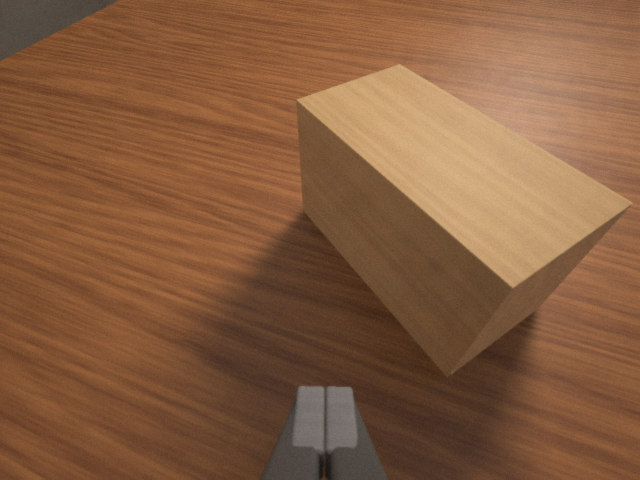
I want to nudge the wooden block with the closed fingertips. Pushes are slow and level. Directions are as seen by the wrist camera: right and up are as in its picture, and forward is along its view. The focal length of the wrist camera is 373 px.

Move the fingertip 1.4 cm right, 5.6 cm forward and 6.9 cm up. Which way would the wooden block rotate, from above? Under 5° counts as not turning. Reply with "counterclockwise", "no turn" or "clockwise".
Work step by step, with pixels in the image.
The push goes from [324, 398] to [356, 174].
In the image, it goes mostly up.
The center of mass is at [421, 207]. Projected to the push's height, it's at [424, 198].
The push's line passes left of the center of mass.
Pushing up, left of the center of mass, turns it clockwise.
Answer: clockwise

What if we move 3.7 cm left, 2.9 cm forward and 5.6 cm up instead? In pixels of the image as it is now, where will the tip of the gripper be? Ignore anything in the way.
[214, 198]

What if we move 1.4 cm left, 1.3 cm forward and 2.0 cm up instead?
[277, 312]
